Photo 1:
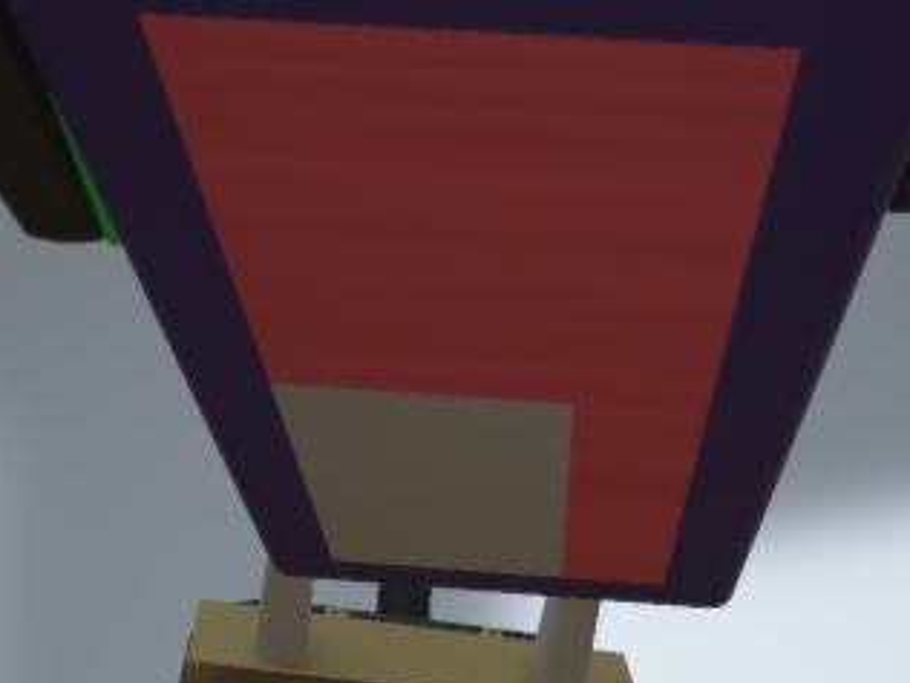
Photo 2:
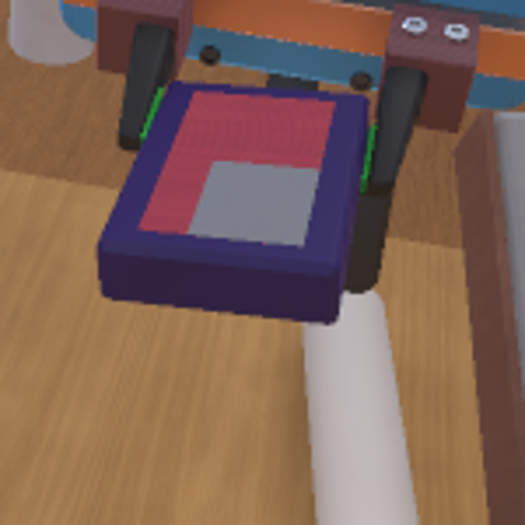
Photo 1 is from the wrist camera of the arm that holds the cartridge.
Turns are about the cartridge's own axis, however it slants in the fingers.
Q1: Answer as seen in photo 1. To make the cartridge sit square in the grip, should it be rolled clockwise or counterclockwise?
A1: Counterclockwise
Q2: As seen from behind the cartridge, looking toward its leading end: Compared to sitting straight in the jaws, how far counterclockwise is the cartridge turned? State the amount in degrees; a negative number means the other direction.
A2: -7
